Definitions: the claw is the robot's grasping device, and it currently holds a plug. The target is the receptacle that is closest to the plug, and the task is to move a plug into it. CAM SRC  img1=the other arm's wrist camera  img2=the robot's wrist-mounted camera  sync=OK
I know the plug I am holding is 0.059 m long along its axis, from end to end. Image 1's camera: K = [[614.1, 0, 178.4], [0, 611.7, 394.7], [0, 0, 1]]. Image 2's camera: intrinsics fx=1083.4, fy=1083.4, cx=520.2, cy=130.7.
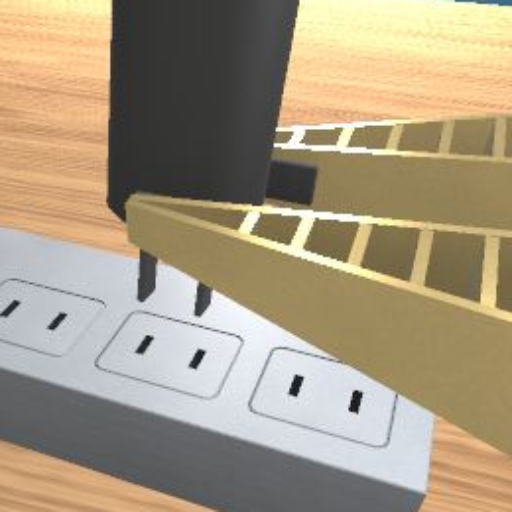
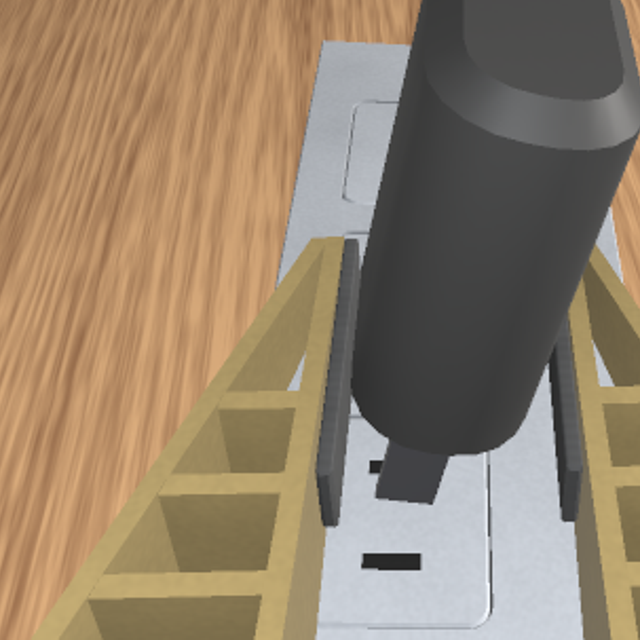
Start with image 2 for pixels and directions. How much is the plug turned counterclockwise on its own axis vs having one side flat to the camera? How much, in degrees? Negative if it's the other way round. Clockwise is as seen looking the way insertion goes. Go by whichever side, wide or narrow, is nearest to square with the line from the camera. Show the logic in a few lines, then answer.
Across its lower end, its midline runs from (378, 444) to (433, 451)
Square to the camera, that would run from (379, 440) to (432, 455)
So it's rolled about 12° counterclockwise
=> 12
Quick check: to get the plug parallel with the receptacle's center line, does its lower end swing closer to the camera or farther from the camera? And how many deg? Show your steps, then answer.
If it were straight, the plug would be seen about 37° from end-on
It's seen about 37° from end-on
Its upper end leans 37 - 37 = 0°
=> 0°
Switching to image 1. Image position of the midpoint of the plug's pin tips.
(173, 303)
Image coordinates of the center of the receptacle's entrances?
(170, 351)
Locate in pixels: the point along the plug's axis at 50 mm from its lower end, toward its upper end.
(201, 31)
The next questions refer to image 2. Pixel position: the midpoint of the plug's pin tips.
(406, 447)
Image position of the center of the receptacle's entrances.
(394, 512)
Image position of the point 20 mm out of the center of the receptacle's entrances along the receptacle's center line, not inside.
(398, 404)
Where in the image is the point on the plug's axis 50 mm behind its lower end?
(512, 97)
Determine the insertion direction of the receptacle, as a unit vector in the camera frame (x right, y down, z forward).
[-0.09, 0.80, 0.60]
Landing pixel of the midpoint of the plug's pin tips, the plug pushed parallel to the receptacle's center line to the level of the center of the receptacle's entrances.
(403, 513)
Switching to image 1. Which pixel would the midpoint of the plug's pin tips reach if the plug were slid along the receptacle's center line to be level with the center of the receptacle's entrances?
(172, 349)
